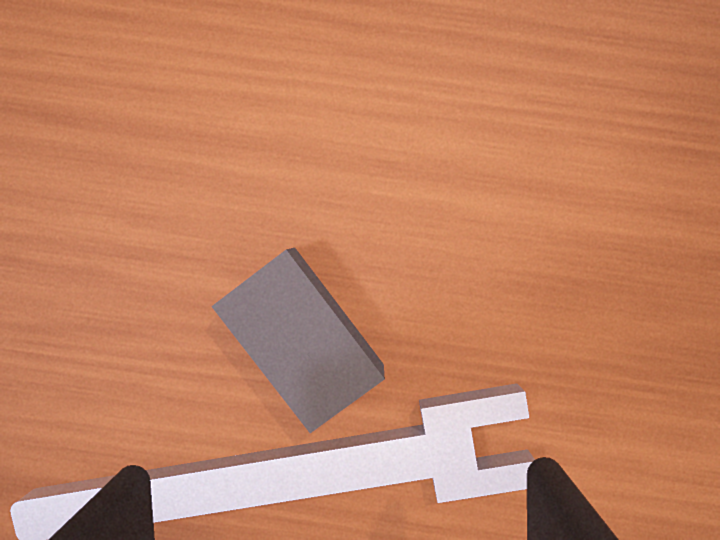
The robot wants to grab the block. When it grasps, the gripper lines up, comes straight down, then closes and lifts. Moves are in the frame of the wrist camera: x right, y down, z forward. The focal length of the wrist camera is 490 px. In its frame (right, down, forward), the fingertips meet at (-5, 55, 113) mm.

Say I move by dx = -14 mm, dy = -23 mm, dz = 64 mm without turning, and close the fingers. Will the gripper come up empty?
No.

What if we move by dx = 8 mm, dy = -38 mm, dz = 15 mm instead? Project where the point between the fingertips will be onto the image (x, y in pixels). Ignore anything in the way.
(371, 337)

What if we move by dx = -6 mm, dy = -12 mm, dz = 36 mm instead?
(322, 412)
